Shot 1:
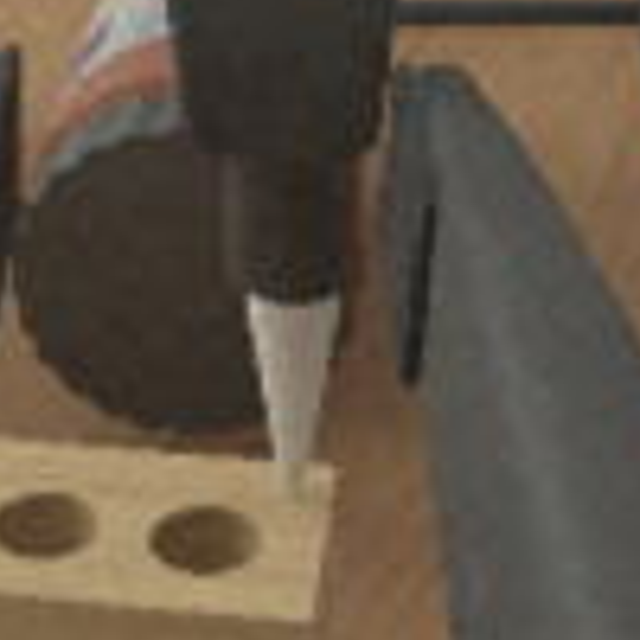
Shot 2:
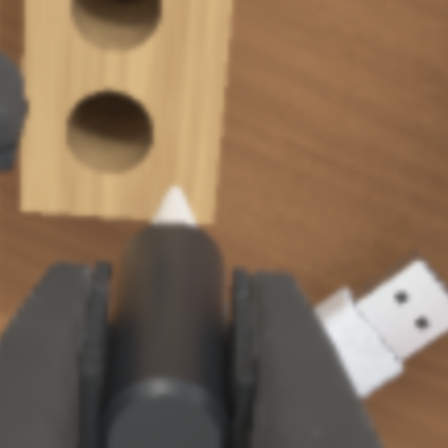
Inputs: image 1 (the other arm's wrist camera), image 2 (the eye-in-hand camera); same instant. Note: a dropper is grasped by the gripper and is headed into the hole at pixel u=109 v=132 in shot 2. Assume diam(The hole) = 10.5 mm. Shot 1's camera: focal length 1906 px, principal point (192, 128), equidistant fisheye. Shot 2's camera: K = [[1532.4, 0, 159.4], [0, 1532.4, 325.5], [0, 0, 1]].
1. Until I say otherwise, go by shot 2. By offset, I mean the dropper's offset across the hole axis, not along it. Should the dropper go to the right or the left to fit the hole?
It should go to the left.

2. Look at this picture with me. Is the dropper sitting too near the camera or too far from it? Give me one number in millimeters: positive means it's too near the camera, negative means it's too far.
-6.8 mm
